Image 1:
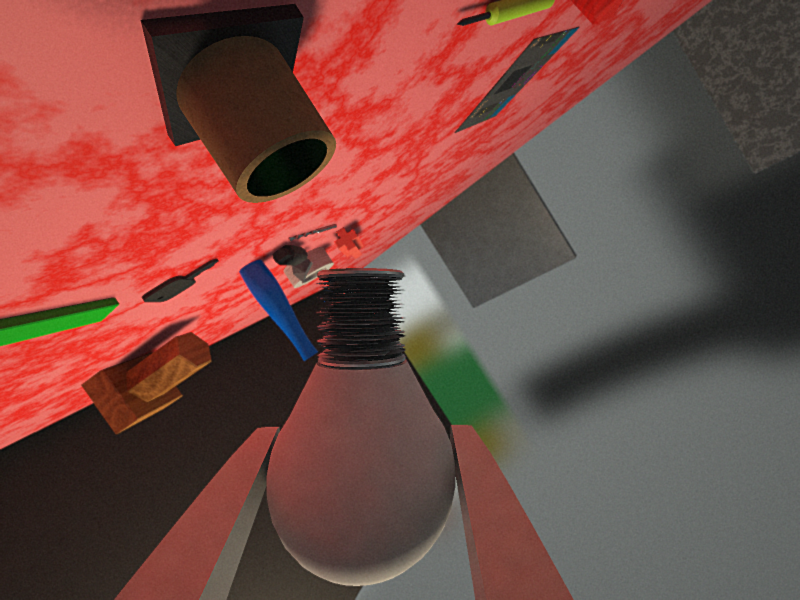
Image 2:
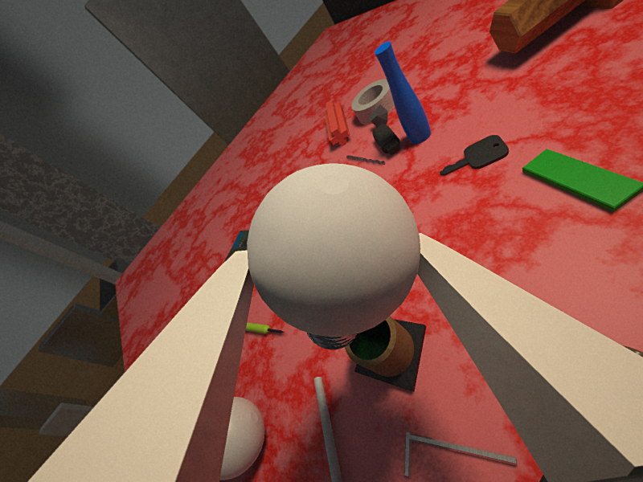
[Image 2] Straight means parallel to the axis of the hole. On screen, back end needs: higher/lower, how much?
Lower, 21°
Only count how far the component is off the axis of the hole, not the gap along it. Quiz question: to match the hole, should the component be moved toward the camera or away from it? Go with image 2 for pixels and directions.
Away from it
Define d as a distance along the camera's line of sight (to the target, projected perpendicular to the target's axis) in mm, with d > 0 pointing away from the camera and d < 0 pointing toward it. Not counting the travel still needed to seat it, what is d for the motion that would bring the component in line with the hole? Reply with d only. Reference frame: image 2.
2.5
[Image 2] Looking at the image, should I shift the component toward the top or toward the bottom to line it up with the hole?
Shift it toward the top of the image.
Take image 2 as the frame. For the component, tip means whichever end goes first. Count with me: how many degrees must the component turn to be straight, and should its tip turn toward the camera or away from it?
25 degrees, toward the camera.
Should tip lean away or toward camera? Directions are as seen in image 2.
toward
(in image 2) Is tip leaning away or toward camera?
away
